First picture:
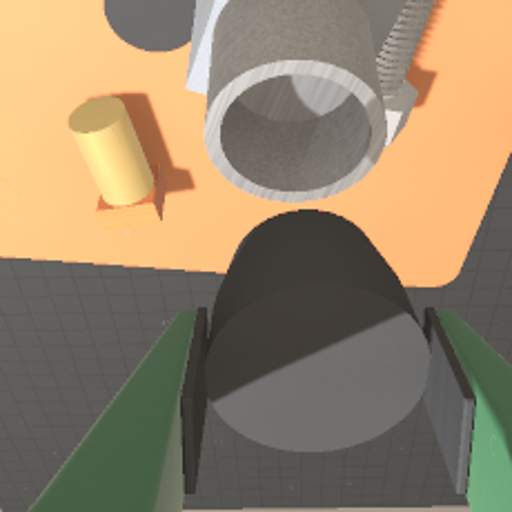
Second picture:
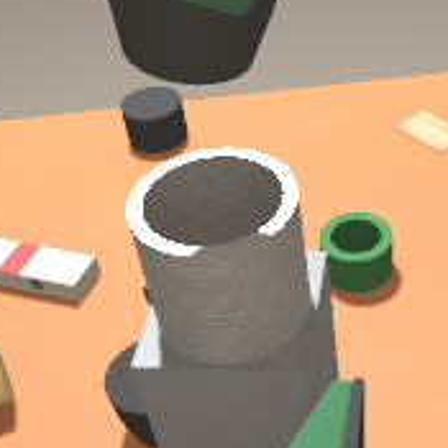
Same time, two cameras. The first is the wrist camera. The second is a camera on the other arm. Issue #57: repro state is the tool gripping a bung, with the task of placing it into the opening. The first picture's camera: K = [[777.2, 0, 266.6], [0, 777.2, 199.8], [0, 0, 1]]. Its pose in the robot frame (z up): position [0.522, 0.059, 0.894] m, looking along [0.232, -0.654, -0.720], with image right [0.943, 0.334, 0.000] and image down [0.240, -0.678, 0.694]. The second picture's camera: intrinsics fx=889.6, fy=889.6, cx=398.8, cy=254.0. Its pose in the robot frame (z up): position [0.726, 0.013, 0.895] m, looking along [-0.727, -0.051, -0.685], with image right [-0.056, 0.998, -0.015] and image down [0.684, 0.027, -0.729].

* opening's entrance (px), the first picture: (295, 136)
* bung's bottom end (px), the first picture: (304, 270)
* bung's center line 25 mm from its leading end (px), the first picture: (316, 366)
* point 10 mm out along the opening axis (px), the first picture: (296, 166)
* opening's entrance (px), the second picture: (213, 198)
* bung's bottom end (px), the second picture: (188, 49)
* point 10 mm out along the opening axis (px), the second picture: (206, 165)
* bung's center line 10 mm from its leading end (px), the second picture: (191, 5)
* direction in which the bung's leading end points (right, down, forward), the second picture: [-0.20, 0.73, 0.65]
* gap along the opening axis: 40.2 mm
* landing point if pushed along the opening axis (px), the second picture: (218, 198)
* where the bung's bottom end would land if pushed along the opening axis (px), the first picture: (297, 132)
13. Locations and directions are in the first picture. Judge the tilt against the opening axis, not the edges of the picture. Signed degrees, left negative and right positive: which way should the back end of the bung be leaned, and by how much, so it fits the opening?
-3°
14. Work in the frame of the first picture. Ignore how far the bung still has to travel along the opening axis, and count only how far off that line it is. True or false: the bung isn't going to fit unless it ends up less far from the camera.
False
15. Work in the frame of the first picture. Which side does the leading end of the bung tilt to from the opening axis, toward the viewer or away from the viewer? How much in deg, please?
away, 12°
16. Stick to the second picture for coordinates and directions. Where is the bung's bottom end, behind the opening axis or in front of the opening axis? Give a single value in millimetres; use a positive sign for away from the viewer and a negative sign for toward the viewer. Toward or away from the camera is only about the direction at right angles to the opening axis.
-0.5
